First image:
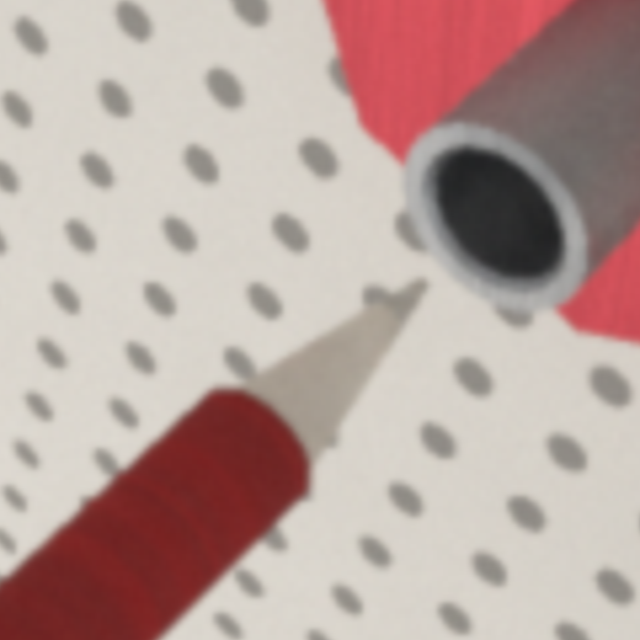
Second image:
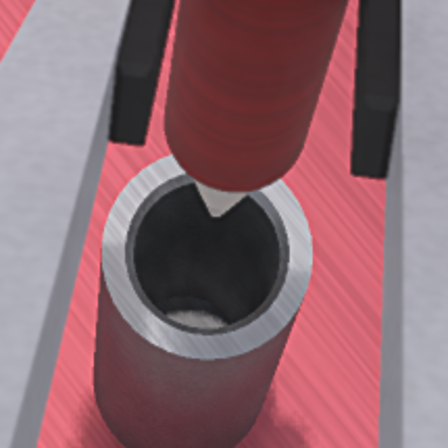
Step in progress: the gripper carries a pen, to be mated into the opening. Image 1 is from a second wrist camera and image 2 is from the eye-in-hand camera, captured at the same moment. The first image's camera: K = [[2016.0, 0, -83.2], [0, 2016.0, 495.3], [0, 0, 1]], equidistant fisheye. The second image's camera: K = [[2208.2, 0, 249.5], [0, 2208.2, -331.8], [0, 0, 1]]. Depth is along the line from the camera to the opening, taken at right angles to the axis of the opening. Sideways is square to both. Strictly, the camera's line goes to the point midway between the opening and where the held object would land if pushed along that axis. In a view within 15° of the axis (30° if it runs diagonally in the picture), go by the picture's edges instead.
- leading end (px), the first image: (423, 283)
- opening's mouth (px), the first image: (493, 219)
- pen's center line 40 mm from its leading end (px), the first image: (96, 596)
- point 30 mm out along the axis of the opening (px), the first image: (274, 431)
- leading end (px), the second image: (216, 210)
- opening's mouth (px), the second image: (207, 251)
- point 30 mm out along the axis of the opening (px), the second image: (232, 138)
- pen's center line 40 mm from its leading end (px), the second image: (255, 33)
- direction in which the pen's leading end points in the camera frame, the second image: [-0.08, 0.50, 0.86]
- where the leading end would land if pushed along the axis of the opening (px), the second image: (209, 243)
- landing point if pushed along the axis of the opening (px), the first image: (487, 221)

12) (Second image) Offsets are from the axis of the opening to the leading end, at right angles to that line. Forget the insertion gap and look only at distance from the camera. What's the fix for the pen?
Move it toward the camera.

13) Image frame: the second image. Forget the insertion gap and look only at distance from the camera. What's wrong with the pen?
Too far from the camera.

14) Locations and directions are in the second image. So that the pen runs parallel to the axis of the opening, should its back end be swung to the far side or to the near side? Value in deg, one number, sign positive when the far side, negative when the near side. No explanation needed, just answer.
0

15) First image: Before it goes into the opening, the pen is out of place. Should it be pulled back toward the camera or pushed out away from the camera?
Pulled back

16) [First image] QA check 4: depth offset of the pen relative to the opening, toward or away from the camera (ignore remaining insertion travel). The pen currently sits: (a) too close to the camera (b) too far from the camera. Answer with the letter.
b

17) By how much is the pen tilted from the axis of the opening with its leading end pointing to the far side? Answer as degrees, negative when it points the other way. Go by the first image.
0
